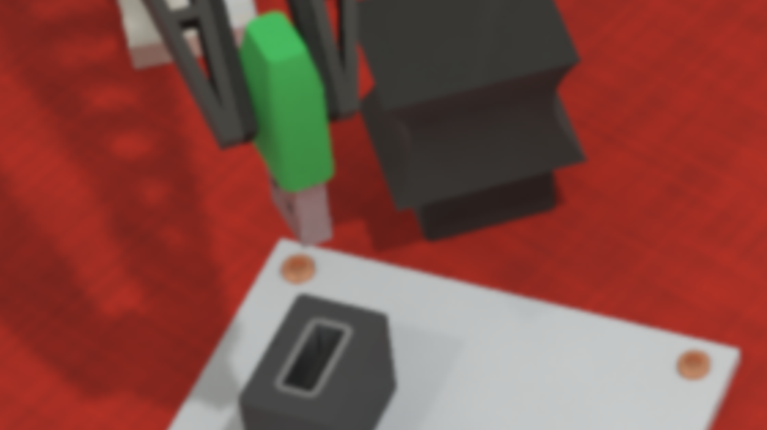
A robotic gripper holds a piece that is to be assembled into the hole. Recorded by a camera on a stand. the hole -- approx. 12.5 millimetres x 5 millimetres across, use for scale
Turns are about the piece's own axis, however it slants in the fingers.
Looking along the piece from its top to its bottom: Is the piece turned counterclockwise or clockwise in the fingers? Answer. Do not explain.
Counterclockwise

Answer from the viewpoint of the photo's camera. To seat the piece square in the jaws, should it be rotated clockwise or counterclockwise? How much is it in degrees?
Clockwise, 9°
